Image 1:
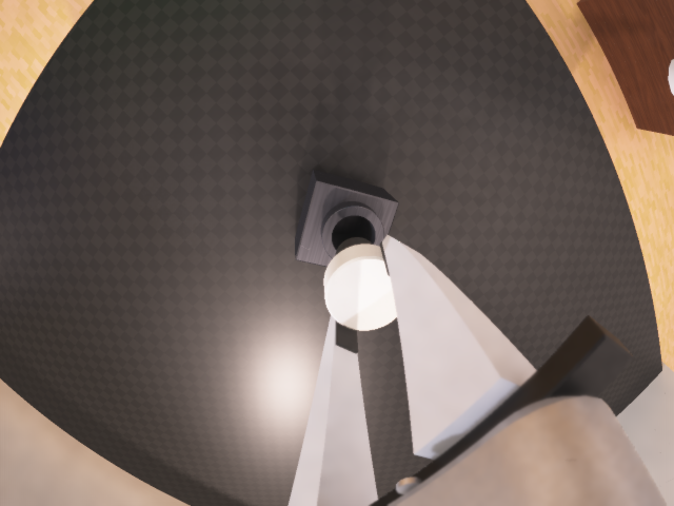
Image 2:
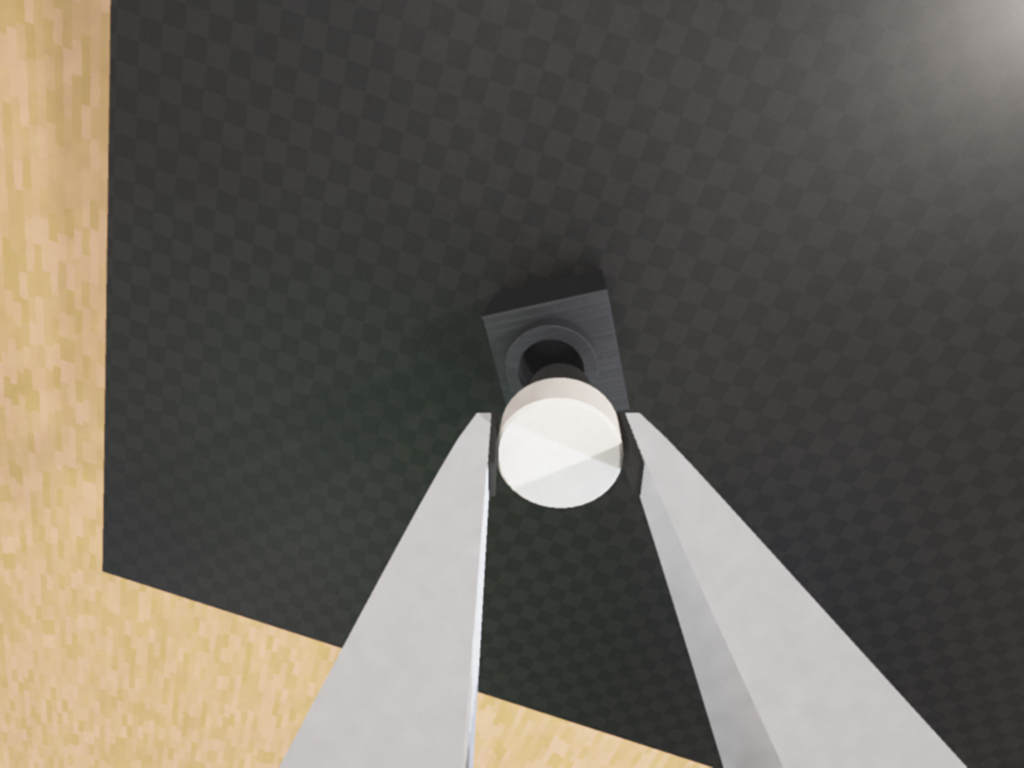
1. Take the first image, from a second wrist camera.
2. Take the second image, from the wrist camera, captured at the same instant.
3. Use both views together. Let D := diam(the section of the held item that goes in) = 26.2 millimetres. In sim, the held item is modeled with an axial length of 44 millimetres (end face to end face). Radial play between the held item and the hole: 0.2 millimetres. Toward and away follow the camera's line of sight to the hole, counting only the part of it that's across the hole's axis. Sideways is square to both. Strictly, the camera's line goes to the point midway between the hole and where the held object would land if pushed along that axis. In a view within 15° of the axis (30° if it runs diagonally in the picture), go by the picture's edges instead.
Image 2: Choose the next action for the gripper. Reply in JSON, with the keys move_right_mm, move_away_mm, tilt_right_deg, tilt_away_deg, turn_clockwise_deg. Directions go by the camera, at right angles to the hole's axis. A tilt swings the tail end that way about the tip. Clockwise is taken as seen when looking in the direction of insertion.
{"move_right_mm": -4.2, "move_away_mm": 0.3, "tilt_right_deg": -1, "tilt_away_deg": -2, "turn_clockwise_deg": 0}
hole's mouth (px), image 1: [353, 236]
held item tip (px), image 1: [356, 257]
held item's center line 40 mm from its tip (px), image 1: [366, 291]
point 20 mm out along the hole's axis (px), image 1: [359, 249]
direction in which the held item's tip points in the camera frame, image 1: [-0.07, -0.37, 0.93]
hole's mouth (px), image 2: [550, 371]
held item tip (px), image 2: [560, 392]
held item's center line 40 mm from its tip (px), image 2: [558, 450]
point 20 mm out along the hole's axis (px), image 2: [548, 390]
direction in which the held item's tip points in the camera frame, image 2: [0.09, -0.41, 0.91]
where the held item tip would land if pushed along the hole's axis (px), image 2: [561, 371]
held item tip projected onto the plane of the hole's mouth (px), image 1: [350, 242]
